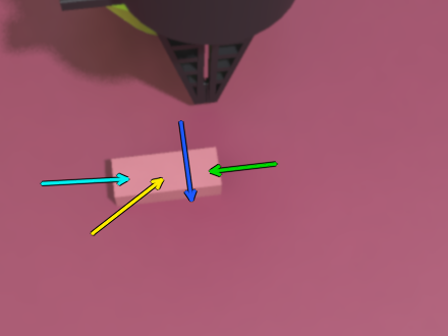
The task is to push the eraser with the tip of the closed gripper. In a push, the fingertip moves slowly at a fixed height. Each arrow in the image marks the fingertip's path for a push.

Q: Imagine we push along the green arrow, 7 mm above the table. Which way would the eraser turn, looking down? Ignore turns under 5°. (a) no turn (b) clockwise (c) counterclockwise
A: a
